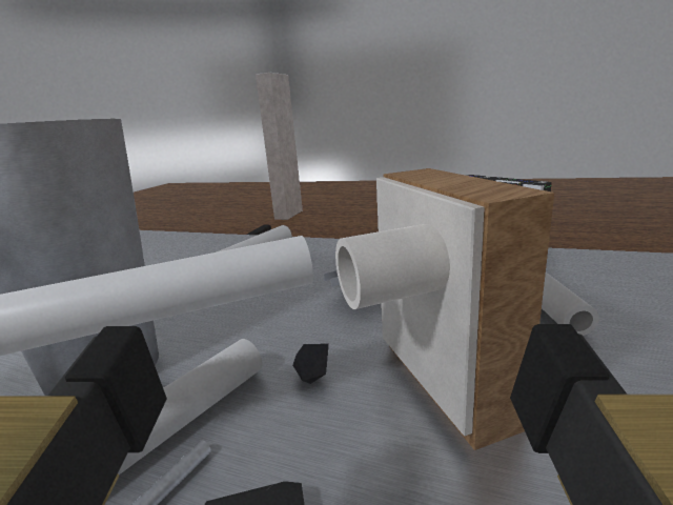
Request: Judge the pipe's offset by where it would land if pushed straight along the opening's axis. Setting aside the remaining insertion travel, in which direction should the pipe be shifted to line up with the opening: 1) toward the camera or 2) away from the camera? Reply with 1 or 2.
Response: 1
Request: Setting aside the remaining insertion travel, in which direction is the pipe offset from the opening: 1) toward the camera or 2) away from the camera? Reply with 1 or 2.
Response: 2
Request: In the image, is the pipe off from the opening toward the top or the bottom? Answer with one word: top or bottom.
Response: top
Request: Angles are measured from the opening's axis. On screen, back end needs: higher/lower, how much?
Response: Higher, 2°
